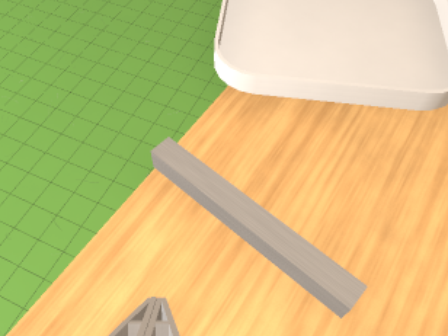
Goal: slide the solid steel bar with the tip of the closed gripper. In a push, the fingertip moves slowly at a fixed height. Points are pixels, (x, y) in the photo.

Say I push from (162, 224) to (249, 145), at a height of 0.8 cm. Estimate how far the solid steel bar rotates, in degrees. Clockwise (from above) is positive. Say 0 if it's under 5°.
39
